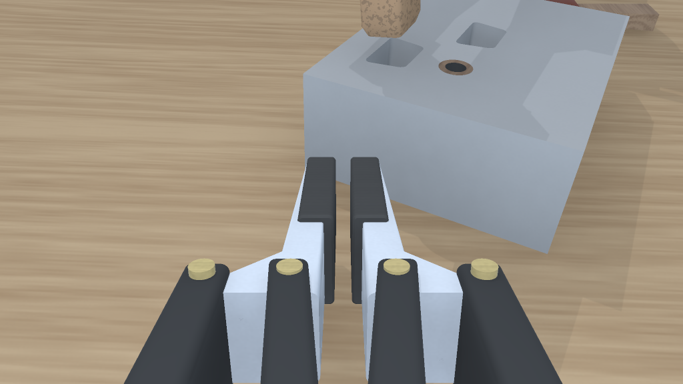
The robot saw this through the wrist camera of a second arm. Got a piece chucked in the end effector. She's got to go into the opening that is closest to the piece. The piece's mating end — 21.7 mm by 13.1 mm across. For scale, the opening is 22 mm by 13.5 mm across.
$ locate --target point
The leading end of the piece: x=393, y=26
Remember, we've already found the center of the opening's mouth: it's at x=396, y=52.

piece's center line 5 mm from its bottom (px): x=392, y=12
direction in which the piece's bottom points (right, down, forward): [0.08, 0.77, 0.63]
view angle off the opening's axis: 65 degrees
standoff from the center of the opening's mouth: 8.6 mm
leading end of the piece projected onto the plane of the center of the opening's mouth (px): x=391, y=51
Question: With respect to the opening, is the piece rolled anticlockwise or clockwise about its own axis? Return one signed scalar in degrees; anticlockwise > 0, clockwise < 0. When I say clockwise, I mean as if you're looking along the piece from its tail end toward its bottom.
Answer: 0
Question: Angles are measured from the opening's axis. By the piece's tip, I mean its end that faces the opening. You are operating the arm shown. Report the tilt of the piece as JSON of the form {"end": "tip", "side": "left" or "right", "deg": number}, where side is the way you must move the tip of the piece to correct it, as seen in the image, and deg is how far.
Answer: {"end": "tip", "side": "left", "deg": 6}
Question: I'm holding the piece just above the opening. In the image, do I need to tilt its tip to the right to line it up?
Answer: No
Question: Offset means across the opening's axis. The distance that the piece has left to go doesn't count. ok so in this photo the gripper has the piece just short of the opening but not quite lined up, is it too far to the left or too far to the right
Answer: too far to the left
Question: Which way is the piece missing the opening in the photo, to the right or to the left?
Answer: It's missing it to the left.
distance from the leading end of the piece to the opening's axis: 2.0 mm
